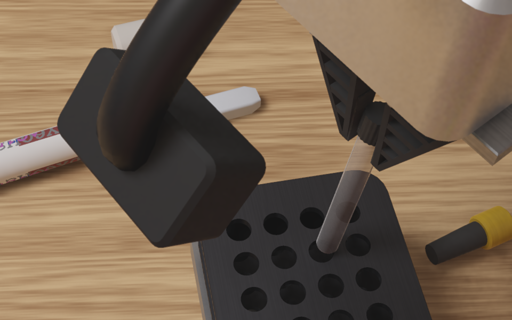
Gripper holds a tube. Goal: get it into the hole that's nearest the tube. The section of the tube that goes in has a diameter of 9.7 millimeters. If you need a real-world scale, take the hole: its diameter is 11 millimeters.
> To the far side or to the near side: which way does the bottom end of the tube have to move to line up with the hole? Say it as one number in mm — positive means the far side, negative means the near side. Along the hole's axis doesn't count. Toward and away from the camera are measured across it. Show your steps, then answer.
Tip at (326, 245), hole at (321, 251)
Gap along the axis ≈ 1.9 mm
Pushed straight in, it lands at (326, 247)
Its miss has a component of 5.1 px to the far side
Scale that way ≈ 2.07 px/mm
Offset = 5.1 / 2.07 = 2.5 mm
Answer: -2.5

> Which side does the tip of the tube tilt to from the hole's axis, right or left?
Left

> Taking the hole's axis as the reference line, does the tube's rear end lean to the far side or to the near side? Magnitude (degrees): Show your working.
Tip at (326, 245)
50 mm back along its center line: (357, 172)
If it were straight, that would be at (342, 184)
The difference has a component of 16.2 px to the far side
At about 2.21 px/mm, that's 16.2 / 2.21 = 7.3 mm
Its rear end leans asin(7.3 / 50) = 8° that way, so its tip points to the near side
Answer: 8° to the far side

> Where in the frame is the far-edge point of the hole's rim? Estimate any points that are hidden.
(324, 240)

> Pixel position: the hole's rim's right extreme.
(333, 254)

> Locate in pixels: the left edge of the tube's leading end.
(317, 241)

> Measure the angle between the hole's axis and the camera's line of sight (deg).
28

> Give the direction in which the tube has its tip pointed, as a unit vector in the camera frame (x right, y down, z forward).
[-0.16, 0.64, 0.75]

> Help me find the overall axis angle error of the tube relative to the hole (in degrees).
10
